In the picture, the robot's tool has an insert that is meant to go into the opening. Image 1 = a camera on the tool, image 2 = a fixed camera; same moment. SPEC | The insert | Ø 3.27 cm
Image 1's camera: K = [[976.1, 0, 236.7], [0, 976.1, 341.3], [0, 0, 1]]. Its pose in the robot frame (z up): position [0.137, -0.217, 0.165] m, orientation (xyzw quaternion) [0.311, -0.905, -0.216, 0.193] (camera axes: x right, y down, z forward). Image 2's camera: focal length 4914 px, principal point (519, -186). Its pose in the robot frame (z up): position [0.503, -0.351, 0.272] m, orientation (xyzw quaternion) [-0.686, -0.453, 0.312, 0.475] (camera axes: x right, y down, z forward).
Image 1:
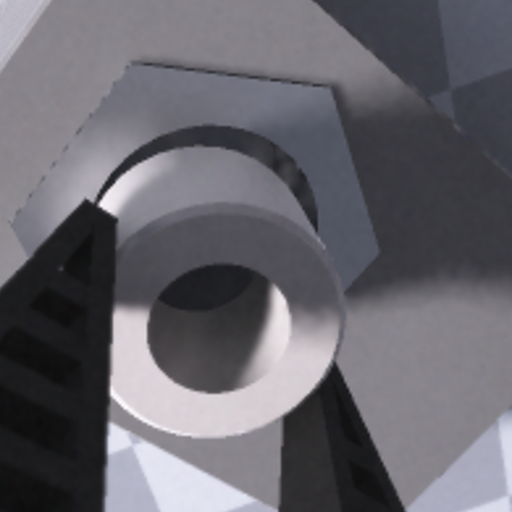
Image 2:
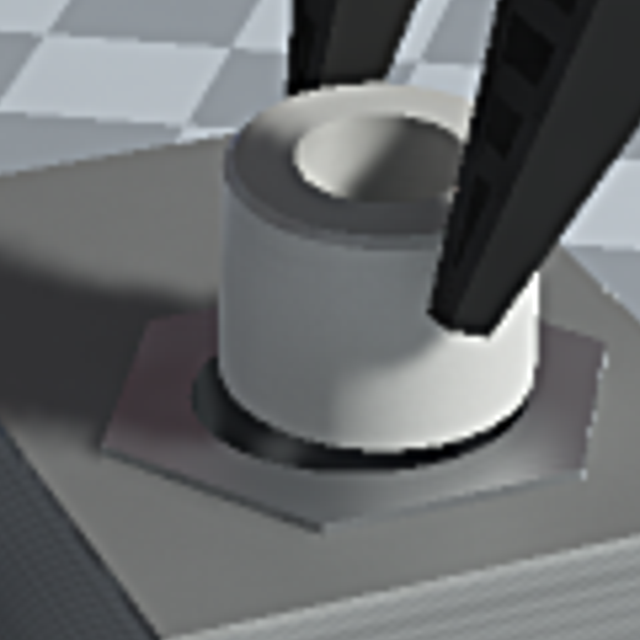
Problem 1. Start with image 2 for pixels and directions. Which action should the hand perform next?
Swing the insert's tail end 2° left and 6° farther from the camera, pivoting on its leading end. Shift the insert 1.8 mm left. Then guide it straight in.
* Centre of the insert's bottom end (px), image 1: (198, 255)
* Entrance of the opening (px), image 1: (204, 239)
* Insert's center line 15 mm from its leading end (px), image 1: (210, 299)
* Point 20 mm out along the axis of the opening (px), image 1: (233, 303)
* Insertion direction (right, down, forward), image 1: [-0.22, -0.51, 0.83]
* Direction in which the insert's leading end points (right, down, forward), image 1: [-0.14, -0.46, 0.88]
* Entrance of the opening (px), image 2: (359, 392)
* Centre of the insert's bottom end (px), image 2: (376, 362)
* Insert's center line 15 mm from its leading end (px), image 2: (381, 237)
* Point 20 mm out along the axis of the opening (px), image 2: (357, 217)
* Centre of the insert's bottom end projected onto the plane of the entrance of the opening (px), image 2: (377, 392)
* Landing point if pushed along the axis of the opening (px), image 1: (194, 245)
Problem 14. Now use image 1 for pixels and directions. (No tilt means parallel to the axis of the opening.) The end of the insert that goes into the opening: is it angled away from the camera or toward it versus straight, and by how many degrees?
Away from the camera, 5°
